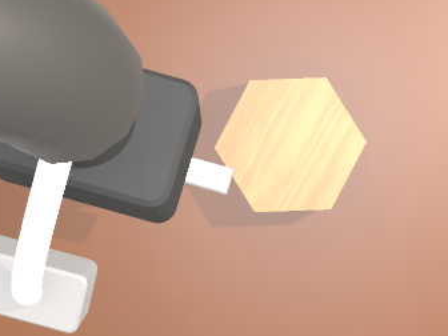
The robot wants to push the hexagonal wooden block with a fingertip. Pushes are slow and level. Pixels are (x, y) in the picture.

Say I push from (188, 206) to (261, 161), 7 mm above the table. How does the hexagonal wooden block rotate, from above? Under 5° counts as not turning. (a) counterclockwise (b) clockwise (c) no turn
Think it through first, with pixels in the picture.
In the picture, it goes mostly right.
The center of mass is at (291, 143).
The push's line passes through the center of mass.
Pushing right, through the center of mass, slides it with almost no turn.
Answer: c
